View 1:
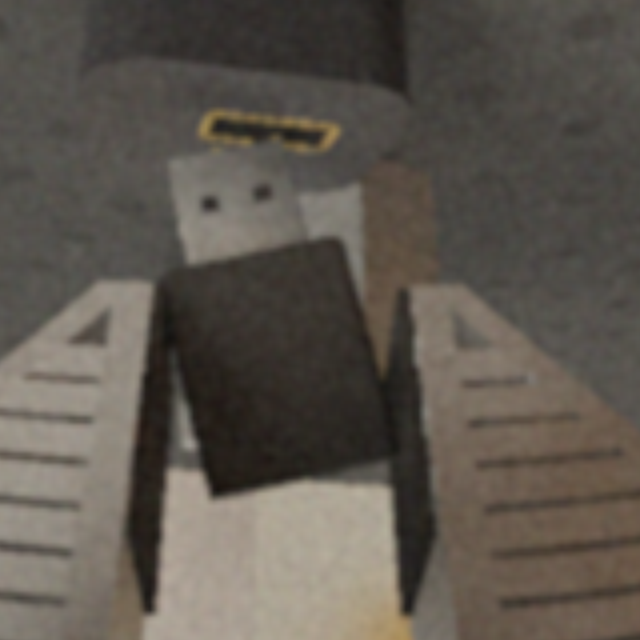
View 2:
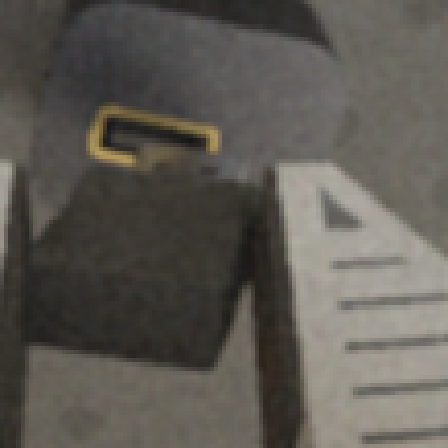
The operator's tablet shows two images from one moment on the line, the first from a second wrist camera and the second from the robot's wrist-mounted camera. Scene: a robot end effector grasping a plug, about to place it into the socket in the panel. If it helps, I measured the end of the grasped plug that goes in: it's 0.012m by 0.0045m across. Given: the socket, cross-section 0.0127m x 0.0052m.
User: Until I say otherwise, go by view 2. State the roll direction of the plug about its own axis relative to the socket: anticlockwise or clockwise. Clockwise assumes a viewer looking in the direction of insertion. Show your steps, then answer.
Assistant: Across its tip, its midline runs from (142,160) to (247,171)
Matched to the socket, that would run from (144,149) to (245,181)
So it's rolled about 13° anticlockwise
So: anticlockwise

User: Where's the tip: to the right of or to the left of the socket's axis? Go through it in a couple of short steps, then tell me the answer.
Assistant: Tip at (194,166), socket at (154,142)
Gap along the axis ≈ 3.4 mm
Pushed straight in, it lands at (193,152)
Its miss has a component of 38.3 px to the right
Scale that way ≈ 8.72 px/mm
Offset = 38.3 / 8.72 = 4.4 mm
So: right

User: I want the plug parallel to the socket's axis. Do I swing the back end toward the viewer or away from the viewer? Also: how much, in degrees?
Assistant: 5° away

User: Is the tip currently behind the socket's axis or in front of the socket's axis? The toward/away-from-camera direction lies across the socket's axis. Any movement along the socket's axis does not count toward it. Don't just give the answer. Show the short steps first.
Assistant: View 2: tip at (194,166), socket at (154,142)
View 1: tip at (224,155), socket at (268,132)
Let g be the gap along the axis, d the offset away from view 2's camera, and s the offset to the right in view 2
s ≈ 4.4 mm
In view 2 it looks 2.9 mm out along the axis: 0.45 g + 0.89 d - 0.03 s = 2.9
In view 1 it looks 2.5 mm out along the axis: 0.9 g - 0.43 d + 0.03 s = 2.5
Solving: g = 3.4 mm, d = 1.7 mm
So: behind
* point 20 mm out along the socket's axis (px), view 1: (267,312)
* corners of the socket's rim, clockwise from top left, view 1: (214,114), (333,128), (319,148), (204,135)
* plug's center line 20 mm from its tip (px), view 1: (269,339)
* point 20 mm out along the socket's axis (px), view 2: (156,229)
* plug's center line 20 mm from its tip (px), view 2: (154,245)
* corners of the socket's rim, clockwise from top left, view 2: (105,111), (213,134), (201,172), (95,149)
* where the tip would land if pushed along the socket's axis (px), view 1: (225,126)
